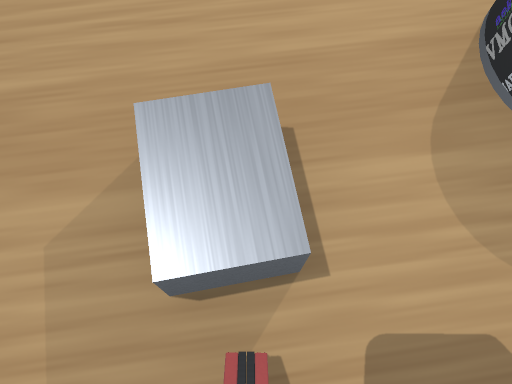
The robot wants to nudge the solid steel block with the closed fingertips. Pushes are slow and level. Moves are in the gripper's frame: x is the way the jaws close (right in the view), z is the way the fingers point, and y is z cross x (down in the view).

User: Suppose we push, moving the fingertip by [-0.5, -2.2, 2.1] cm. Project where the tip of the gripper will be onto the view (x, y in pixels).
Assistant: [230, 261]

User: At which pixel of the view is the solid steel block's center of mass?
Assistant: [219, 190]

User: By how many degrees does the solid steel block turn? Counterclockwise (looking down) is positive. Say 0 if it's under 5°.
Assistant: 0
